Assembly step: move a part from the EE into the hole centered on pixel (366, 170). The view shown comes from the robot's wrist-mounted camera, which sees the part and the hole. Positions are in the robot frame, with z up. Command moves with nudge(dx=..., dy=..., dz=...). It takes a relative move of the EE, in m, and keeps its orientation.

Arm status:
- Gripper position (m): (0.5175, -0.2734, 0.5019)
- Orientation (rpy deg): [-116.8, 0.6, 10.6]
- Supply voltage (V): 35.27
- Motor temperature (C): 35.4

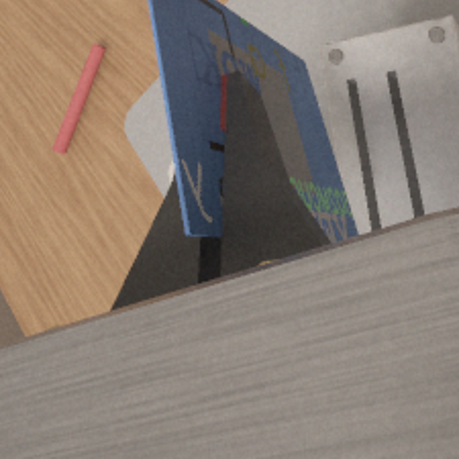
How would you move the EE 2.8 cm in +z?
nudge(dx=0.0000, dy=0.0000, dz=0.0280)
